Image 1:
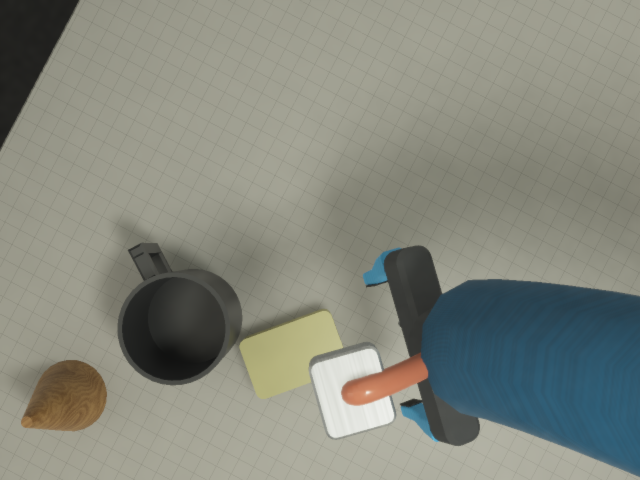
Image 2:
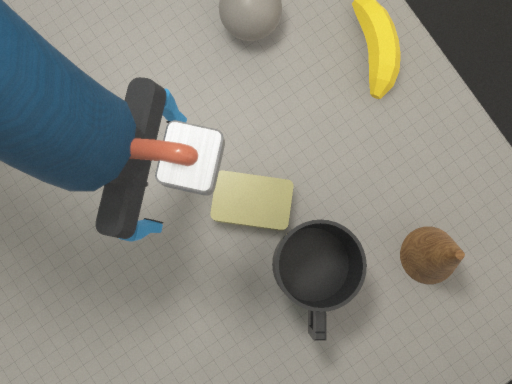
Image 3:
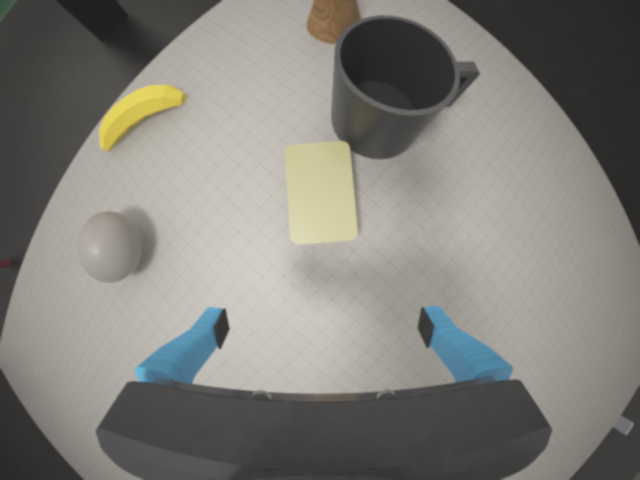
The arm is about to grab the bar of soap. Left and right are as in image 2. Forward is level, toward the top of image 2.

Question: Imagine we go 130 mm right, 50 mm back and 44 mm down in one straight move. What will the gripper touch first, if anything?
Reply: The mug
